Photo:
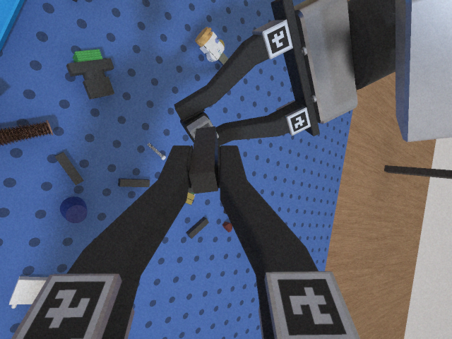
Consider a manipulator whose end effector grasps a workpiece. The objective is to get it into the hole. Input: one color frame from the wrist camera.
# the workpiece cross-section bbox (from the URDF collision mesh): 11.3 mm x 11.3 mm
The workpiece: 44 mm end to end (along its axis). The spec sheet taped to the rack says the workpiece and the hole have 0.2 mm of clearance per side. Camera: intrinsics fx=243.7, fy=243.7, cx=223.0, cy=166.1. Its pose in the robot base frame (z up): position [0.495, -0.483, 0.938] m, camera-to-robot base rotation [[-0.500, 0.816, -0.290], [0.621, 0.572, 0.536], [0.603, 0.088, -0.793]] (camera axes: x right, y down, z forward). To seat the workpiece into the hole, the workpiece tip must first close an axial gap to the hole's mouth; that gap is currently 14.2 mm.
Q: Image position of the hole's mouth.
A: (205, 134)
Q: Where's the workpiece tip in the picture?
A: (207, 136)
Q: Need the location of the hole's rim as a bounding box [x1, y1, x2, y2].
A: [193, 122, 216, 146]
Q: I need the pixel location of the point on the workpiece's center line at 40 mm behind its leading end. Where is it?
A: (204, 177)
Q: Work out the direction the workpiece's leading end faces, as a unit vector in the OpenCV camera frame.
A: [-0.02, -0.57, 0.82]
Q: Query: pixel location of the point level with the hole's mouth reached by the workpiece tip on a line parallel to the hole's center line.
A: (201, 129)
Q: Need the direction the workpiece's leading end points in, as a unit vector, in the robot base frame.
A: [-0.70, 0.10, -0.71]
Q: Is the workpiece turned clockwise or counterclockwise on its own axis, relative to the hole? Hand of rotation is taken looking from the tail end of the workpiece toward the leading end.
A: Clockwise
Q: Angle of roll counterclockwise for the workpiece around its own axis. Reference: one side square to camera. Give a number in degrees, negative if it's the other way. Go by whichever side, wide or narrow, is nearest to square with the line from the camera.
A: 14
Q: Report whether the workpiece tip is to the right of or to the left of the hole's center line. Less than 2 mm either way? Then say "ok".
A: Left
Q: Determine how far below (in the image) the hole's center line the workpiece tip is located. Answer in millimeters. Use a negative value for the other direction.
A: -4
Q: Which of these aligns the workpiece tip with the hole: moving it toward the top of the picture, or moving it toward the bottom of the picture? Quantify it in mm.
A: Down, 4 mm
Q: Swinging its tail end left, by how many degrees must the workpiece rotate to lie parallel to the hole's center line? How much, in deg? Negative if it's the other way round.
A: -19
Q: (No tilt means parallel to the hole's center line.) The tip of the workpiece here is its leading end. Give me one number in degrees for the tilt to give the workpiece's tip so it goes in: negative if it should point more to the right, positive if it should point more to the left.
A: +19°
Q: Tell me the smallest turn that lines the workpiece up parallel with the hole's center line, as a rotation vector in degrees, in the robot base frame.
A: [-5, -20, 2]
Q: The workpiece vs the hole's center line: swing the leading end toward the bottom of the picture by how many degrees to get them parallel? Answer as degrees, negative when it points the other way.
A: 9
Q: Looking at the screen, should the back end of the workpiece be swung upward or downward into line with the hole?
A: upward
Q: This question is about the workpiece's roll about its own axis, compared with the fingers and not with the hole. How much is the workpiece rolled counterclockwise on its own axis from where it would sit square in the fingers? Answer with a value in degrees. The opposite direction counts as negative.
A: 9
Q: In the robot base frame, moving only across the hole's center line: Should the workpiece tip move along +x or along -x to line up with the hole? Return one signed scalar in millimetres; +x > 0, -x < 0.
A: 1
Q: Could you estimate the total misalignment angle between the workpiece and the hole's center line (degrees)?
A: 21°
